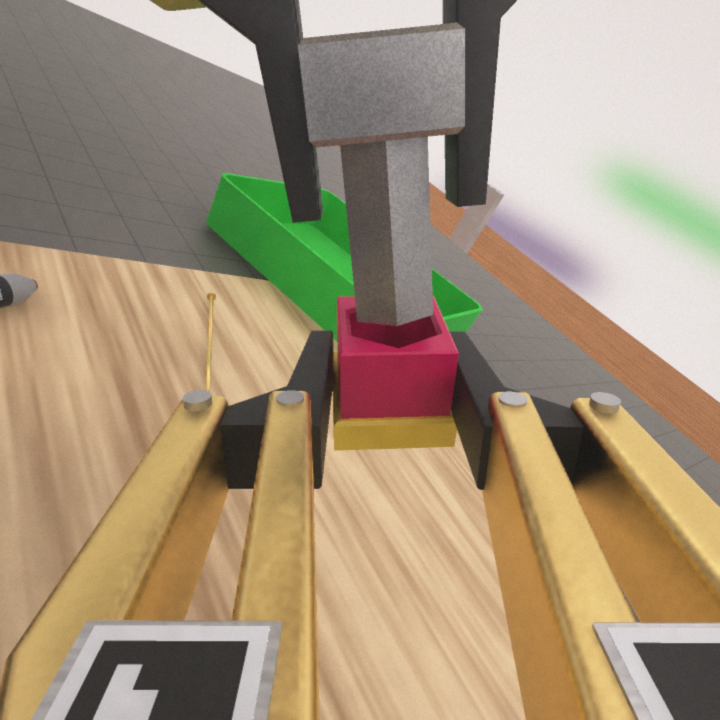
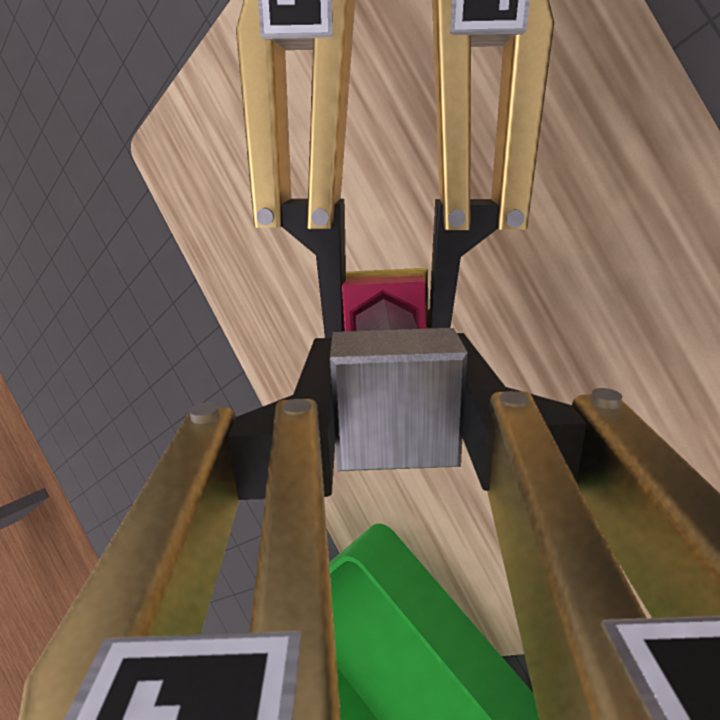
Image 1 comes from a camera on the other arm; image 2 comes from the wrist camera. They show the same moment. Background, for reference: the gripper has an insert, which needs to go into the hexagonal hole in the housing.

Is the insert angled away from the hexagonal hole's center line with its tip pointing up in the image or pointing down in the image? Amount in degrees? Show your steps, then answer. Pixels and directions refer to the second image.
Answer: Tip at [384, 330]
30 mm back along its center line: [392, 375]
If it were straight, that would be at [378, 358]
The difference has a component of 17.0 px down in the image
At about 4.3 px/mm, that's 17.0 / 4.3 = 4.0 mm
Its rear end leans asin(4.0 / 30) = 8° that way, so its tip points up in the image
Answer: up, 8°
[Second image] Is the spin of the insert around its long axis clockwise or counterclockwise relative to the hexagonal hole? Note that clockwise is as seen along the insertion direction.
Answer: clockwise
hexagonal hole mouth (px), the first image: [392, 321]
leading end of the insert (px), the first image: [393, 310]
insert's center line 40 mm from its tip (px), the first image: [379, 98]
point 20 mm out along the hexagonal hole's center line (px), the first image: [397, 229]
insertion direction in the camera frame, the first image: [-0.02, 0.84, 0.54]
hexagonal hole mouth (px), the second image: [384, 329]
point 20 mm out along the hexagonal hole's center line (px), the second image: [381, 346]
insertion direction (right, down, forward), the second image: [0.09, -0.27, 0.96]
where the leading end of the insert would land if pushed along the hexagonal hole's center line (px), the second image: [384, 328]
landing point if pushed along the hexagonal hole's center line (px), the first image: [392, 322]
